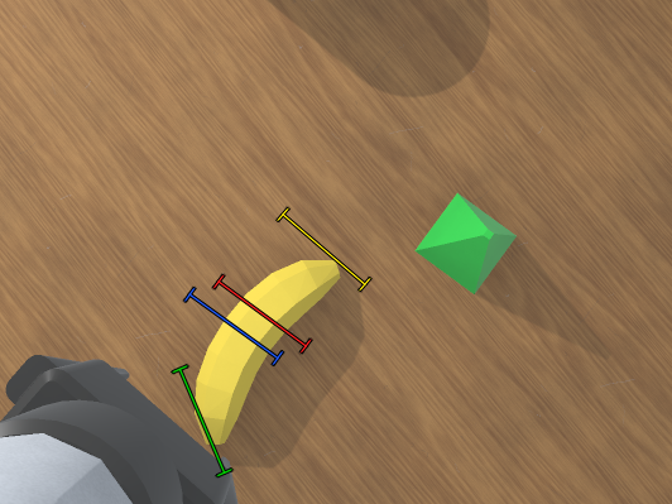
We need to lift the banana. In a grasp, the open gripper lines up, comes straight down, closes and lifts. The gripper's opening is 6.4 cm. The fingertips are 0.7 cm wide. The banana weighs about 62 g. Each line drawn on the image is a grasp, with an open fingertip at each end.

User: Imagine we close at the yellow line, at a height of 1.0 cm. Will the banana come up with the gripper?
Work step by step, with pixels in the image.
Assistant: Open fingertips: [283, 214] and [364, 284]
Way in: clear.
The fingers overlap it by 0.1 cm from their tips.
They only catch its edge, so the first finger pushes it aside.
Answer: No
